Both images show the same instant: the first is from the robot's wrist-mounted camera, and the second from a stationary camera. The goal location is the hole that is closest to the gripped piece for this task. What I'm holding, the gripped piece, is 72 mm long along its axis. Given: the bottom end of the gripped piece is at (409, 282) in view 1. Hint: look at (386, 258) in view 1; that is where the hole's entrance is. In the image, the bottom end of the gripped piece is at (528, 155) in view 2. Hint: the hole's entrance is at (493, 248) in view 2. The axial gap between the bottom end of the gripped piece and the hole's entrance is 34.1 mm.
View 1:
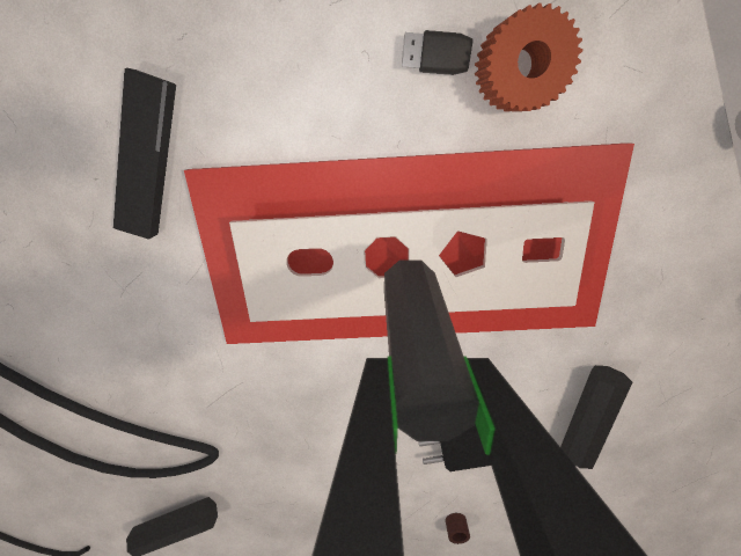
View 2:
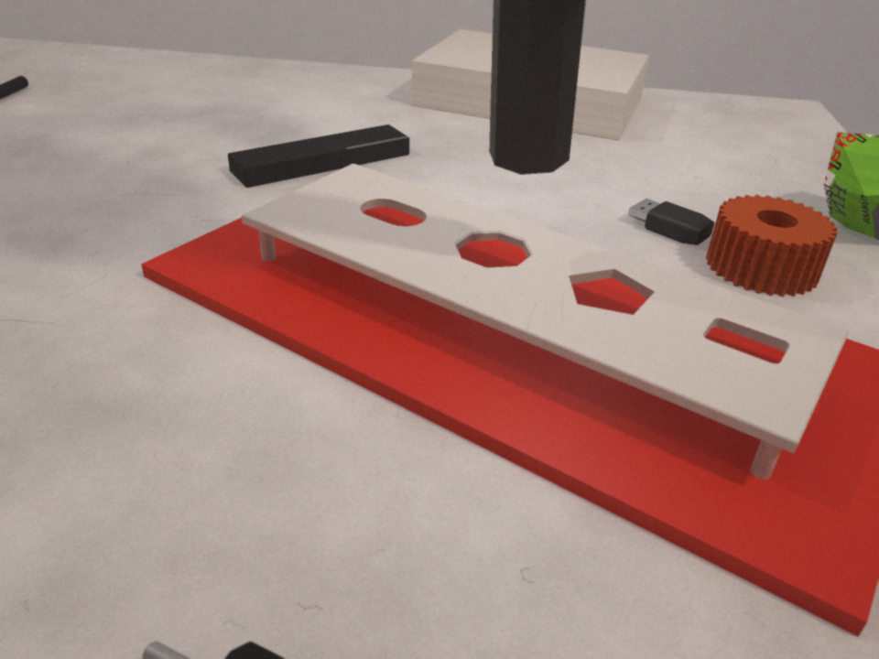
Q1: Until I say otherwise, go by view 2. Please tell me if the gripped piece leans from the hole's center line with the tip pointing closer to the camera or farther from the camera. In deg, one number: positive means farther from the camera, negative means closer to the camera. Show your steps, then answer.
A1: Tip at (528, 155)
30 mm back along its center line: (535, 56)
If it were straight, that would be at (540, 53)
The difference has a component of 2.7 px closer to the camera
At about 0.98 px/mm, that's 2.7 / 0.98 = 2.8 mm
Its rear end leans asin(2.8 / 30) = 5° that way, so its tip points farther from the camera
So: 5

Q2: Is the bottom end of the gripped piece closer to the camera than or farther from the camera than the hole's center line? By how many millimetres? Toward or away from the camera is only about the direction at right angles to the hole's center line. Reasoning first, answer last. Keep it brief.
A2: View 2: tip at (528, 155), hole at (493, 248)
View 1: tip at (409, 282), hole at (386, 258)
Let g be the gap along the axis, d the offset away from view 2's camera, and s the offset to the right in view 2
s ≈ 8.0 mm
In view 2 it looks 28.4 mm out along the axis: 0.88 g + 0.48 d - 0.01 s = 28.4
In view 1 it looks 11.8 mm out along the axis: 0.36 g - 0.86 d - 0.37 s = 11.8
Solving: g = 34.0 mm, d = -2.9 mm
So: 2.9 mm closer

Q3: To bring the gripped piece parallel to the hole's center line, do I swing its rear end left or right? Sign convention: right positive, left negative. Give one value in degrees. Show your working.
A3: Tip at (528, 155)
30 mm back along its center line: (535, 56)
If it were straight, that would be at (540, 53)
The difference has a component of 5.1 px left
At about 3.64 px/mm, that's 5.1 / 3.64 = 1.4 mm
Its rear end leans asin(1.4 / 30) = 3° that way, so its tip points right
So: 3

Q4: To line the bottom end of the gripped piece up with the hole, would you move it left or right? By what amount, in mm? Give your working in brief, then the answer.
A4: Tip at (528, 155), hole at (493, 248)
Gap along the axis ≈ 34.1 mm
Pushed straight in, it lands at (517, 255)
Its miss has a component of 24.6 px right
Scale that way ≈ 3.06 px/mm
Offset = 24.6 / 3.06 = 8.0 mm
So: 8.0 mm left
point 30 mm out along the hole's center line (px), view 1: (389, 281)
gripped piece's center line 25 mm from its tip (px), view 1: (415, 314)
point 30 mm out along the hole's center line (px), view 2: (501, 162)
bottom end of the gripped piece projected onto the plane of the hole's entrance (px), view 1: (402, 255)
